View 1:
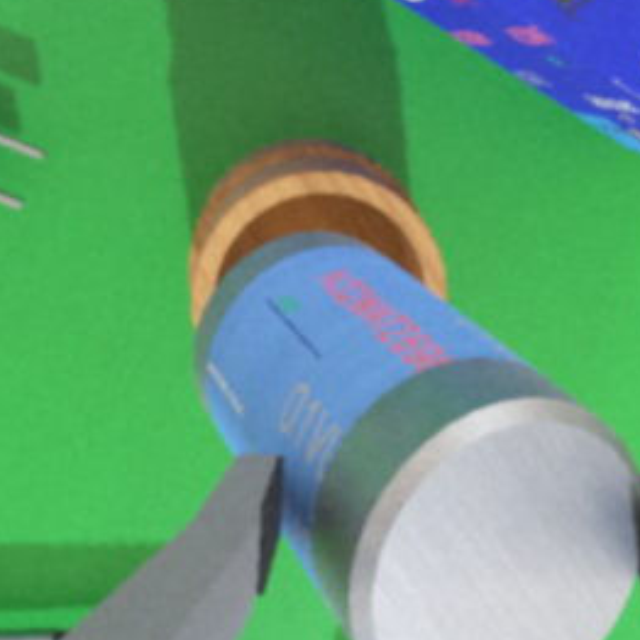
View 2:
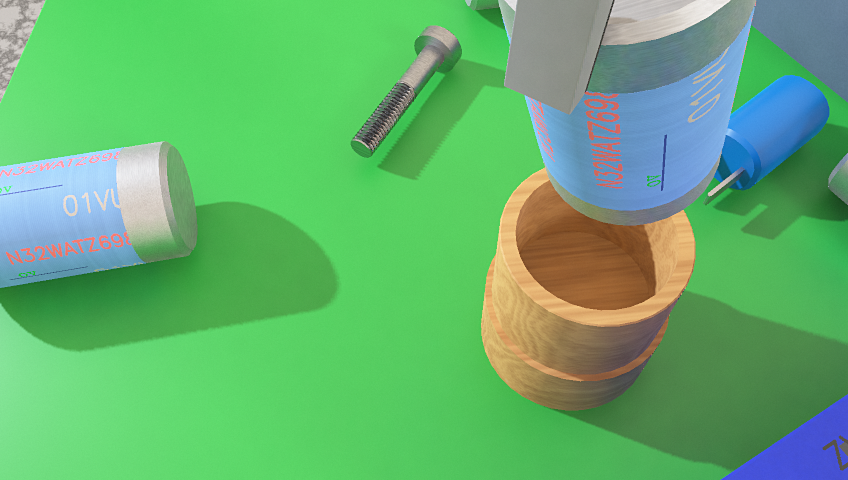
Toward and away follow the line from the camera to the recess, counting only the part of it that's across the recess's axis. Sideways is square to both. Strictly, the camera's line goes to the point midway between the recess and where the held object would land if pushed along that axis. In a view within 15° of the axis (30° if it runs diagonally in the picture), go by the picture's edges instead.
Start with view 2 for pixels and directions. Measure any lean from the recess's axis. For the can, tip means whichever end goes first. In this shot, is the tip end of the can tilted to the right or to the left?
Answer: It's tilted to the right.

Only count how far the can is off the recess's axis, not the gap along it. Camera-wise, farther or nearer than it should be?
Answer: Farther

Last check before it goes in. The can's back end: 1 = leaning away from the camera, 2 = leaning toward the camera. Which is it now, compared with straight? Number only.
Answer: 2

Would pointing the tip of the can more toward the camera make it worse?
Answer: No
